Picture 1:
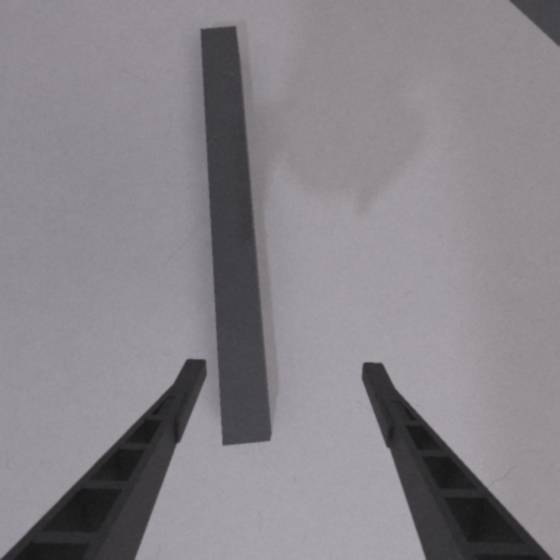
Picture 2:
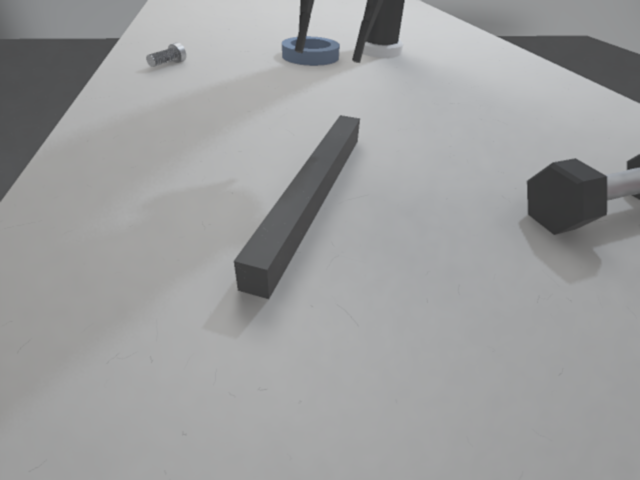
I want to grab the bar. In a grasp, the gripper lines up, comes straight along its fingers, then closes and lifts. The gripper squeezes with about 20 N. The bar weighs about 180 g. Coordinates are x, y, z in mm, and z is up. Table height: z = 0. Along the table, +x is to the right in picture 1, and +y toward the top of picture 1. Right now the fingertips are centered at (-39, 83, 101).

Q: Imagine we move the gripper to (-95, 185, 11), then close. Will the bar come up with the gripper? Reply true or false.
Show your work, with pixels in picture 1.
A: Open fingertips: (155, 212) and (240, 214)
Their height above the table: 11 mm
Way in: a finger hits the bar at (246, 223).
Answer: false

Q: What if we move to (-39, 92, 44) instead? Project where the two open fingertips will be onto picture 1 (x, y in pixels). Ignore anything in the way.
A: (229, 355) and (339, 357)

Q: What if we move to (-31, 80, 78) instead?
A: (235, 377) and (369, 380)

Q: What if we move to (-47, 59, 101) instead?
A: (180, 440) and (342, 444)

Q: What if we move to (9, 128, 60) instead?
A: (323, 277) and (437, 279)
